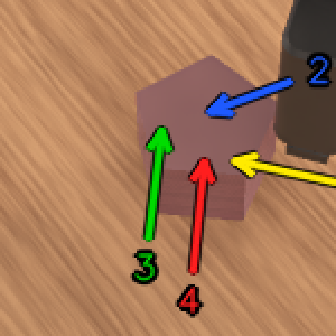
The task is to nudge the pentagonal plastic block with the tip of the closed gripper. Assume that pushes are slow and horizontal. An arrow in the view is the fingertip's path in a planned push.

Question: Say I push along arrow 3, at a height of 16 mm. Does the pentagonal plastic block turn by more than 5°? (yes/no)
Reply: yes
